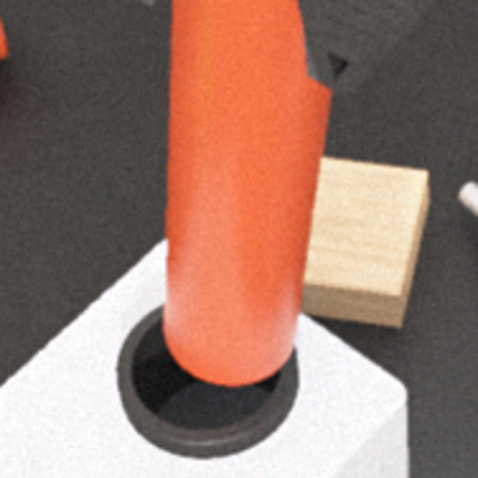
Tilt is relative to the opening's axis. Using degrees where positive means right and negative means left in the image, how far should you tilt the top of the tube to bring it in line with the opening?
-7°
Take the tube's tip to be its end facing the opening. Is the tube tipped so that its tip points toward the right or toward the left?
Its tip points toward the left.
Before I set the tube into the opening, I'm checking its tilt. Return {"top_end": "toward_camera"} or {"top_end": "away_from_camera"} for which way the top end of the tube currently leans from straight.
{"top_end": "toward_camera"}
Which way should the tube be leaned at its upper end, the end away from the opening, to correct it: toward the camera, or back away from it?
Back away from it
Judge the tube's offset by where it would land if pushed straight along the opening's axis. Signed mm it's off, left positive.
-5.7 mm
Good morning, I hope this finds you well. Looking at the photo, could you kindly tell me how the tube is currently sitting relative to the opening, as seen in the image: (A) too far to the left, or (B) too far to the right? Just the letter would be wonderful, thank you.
B
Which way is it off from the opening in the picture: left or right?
Right
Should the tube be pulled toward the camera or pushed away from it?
pulled
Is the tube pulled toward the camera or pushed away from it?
pushed
